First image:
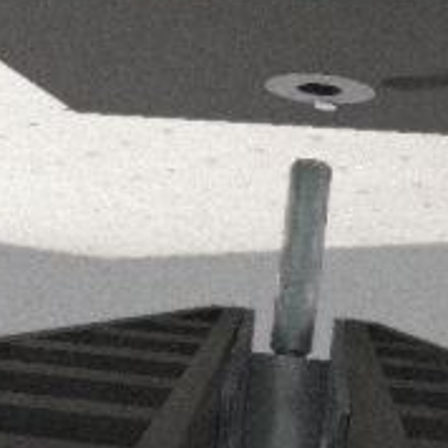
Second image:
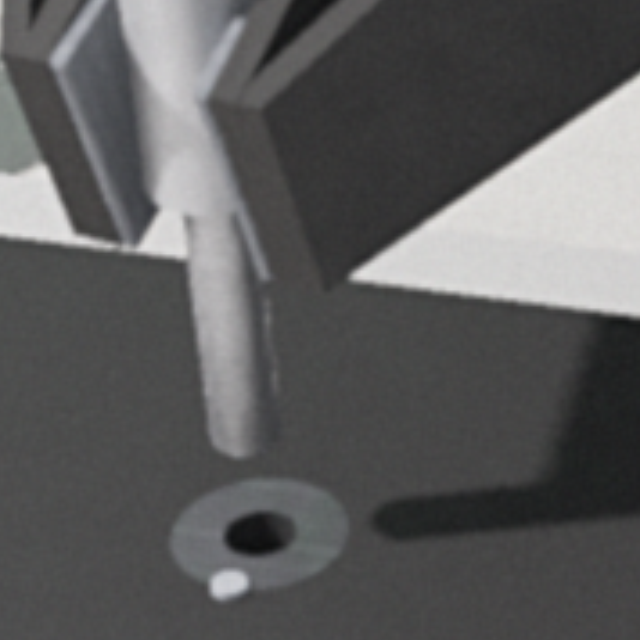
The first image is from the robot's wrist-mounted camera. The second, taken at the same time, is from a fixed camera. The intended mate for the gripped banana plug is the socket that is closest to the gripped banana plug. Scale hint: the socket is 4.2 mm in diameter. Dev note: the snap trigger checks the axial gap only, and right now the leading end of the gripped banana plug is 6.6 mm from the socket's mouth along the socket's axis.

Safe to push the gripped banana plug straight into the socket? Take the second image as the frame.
Yes. It's lined up and straight, so slide it straight in.

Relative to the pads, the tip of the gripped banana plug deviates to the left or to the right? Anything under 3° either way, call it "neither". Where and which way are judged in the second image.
neither

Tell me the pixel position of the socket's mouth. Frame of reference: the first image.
x=319, y=89

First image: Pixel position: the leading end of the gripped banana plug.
x=311, y=161

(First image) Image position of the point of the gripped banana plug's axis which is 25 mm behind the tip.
x=281, y=430

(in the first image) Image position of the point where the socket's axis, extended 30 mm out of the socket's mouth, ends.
x=283, y=413

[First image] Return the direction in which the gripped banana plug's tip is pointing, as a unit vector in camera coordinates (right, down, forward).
[0.11, -0.99, -0.05]

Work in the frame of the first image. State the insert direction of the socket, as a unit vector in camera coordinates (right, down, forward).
[0.11, -0.99, -0.05]

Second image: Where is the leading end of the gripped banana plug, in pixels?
x=248, y=442

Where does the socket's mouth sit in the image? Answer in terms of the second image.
x=260, y=534

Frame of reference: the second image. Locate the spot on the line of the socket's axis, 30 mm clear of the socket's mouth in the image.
x=203, y=91

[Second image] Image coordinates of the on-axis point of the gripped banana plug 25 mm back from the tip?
x=200, y=67

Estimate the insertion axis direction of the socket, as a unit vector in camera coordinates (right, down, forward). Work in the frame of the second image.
[0.05, 0.82, 0.57]

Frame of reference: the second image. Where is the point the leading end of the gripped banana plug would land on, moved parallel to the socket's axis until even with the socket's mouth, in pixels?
x=260, y=535

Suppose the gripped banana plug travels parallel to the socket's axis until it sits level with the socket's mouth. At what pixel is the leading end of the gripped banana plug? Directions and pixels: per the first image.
x=319, y=89
